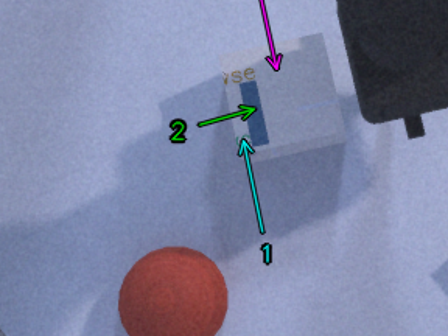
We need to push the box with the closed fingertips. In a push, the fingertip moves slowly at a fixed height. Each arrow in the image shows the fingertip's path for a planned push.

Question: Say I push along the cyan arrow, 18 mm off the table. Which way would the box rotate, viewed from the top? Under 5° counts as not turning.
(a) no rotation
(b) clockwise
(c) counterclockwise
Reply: b
